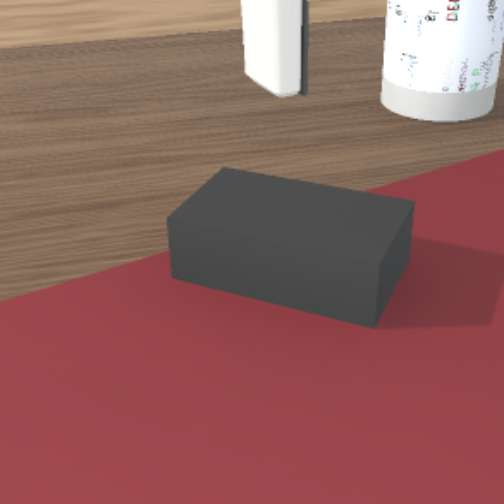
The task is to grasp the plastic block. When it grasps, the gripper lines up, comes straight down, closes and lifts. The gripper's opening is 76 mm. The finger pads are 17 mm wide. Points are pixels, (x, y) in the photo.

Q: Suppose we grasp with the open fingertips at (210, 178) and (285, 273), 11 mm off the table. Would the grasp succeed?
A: No
